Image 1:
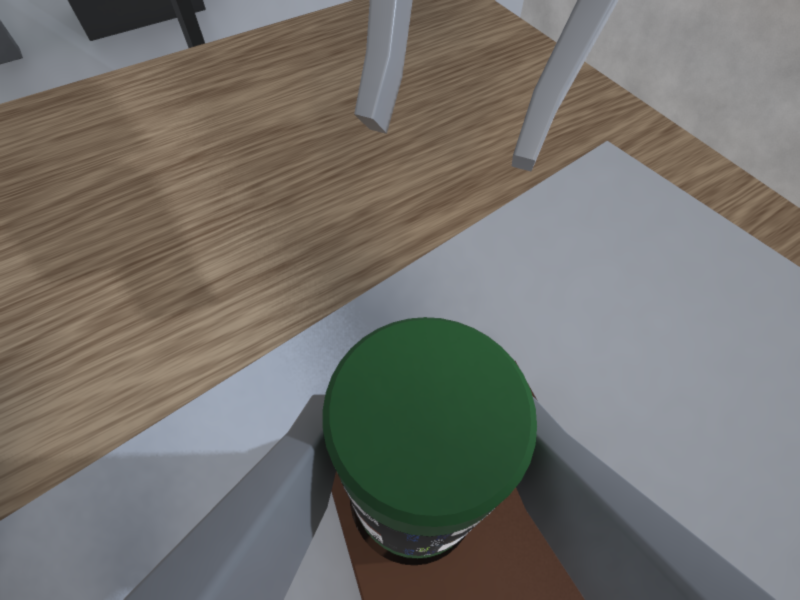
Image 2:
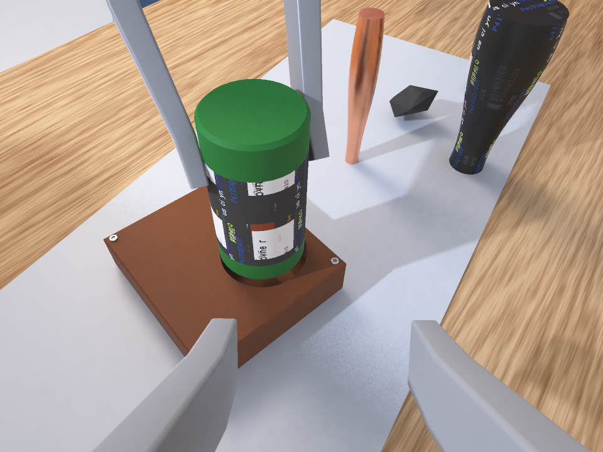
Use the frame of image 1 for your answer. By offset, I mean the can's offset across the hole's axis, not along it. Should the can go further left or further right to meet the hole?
left
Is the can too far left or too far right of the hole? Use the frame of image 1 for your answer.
right
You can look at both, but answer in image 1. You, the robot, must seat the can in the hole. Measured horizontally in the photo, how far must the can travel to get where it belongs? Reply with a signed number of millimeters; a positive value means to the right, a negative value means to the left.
-1.1 mm
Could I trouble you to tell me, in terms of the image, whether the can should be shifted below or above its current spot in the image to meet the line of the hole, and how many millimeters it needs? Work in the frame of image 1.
Below, 0.8 mm
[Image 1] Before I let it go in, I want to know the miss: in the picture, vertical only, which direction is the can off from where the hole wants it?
Up
